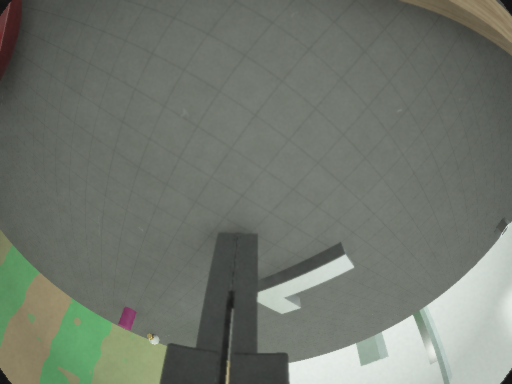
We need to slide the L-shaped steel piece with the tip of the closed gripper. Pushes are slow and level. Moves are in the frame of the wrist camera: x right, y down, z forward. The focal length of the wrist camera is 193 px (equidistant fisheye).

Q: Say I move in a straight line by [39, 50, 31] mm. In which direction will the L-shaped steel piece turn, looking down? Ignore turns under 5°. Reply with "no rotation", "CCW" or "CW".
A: CCW

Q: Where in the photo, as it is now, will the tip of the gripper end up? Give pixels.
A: [290, 290]

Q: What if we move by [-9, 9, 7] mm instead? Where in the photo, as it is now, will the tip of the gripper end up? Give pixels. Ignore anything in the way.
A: [225, 255]
